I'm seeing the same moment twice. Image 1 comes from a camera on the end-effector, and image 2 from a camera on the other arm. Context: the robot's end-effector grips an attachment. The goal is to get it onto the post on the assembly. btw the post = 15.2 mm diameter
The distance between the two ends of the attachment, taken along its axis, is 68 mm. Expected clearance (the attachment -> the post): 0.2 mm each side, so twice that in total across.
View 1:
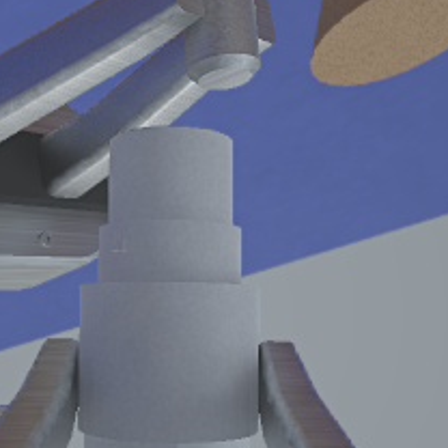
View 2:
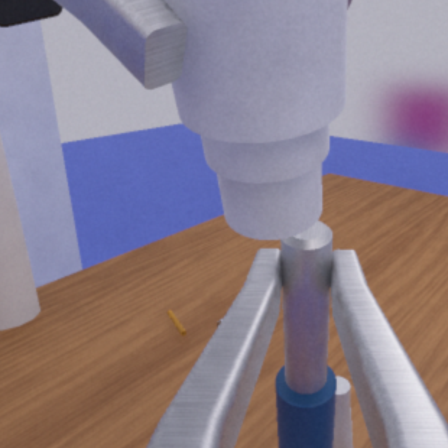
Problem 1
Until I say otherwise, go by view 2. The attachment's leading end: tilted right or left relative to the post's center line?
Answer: Right
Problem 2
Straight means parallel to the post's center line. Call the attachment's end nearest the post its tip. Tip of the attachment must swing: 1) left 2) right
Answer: 1
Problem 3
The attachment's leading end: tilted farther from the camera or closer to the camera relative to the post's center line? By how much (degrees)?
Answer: Farther, 6°
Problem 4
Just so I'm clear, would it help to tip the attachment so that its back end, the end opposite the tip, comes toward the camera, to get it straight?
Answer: No
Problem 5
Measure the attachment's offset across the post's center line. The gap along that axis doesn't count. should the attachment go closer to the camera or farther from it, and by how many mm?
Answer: farther from the camera, 8 mm
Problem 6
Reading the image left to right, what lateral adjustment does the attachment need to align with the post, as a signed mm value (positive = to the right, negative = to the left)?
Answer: +9 mm
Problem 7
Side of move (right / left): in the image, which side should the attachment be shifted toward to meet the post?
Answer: Right
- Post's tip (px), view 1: [224, 79]
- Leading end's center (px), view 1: [171, 142]
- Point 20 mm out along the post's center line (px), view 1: [234, 174]
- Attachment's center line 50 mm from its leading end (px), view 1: [168, 385]
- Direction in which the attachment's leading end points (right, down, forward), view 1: [0.01, -1.00, 0.01]
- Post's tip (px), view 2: [306, 228]
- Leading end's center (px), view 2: [273, 208]
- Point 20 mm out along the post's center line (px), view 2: [306, 165]
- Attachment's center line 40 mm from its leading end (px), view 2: [257, 54]
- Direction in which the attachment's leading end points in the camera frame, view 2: [0.04, 0.76, 0.64]
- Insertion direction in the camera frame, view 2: [0.00, 0.83, 0.56]
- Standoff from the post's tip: 12 mm
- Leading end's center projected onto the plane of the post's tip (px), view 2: [275, 246]
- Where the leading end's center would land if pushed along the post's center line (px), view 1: [165, 85]
